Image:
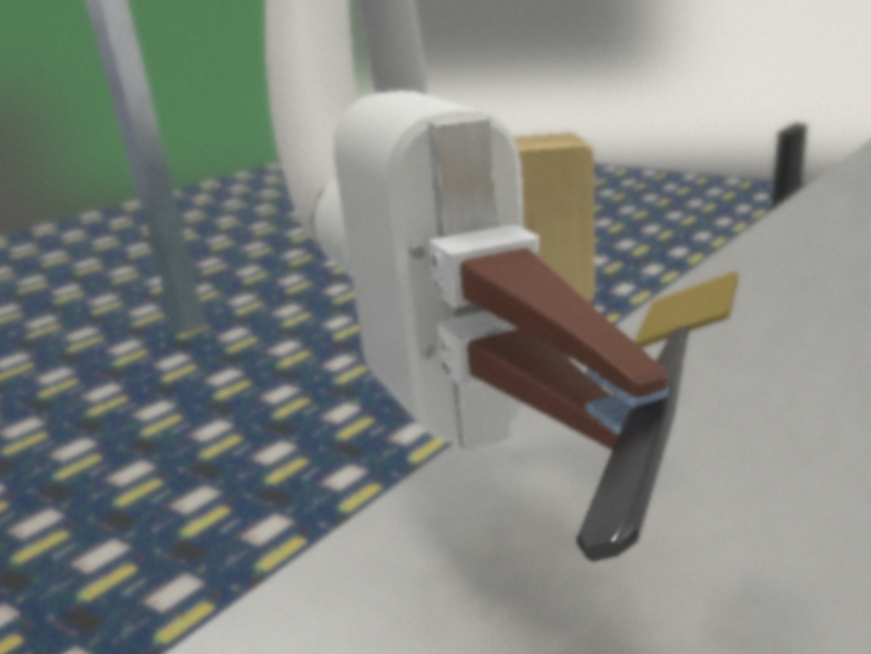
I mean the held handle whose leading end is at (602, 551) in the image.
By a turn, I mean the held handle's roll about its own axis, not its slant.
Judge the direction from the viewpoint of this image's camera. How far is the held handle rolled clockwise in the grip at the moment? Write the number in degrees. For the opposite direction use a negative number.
-24.0

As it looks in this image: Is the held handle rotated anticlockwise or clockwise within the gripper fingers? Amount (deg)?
Anticlockwise, 24.0 degrees

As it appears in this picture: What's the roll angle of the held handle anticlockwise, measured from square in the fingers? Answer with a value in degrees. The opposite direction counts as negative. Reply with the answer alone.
24.0

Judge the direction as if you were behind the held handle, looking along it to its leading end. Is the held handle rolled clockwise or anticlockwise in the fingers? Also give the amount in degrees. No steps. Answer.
Clockwise, 24.0 degrees
